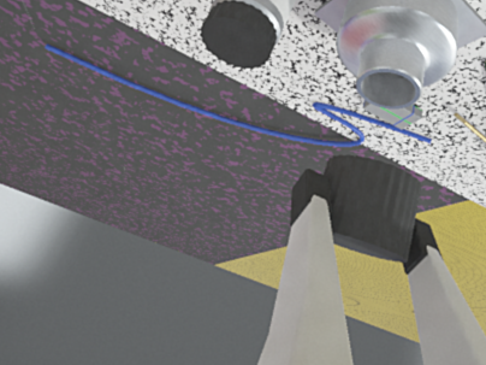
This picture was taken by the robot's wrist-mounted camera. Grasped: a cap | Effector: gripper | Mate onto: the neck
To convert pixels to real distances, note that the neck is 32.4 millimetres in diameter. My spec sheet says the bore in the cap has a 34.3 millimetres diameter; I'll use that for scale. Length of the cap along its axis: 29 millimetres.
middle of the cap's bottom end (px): (373, 174)
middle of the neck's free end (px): (387, 90)
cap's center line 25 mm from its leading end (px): (358, 234)
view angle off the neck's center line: 52°

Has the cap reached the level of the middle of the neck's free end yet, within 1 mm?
no
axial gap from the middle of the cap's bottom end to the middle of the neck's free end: 46 mm
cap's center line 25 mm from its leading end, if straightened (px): (363, 233)
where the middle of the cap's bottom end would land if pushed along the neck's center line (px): (387, 89)

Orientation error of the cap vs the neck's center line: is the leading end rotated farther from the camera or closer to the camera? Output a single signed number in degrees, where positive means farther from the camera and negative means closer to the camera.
-10
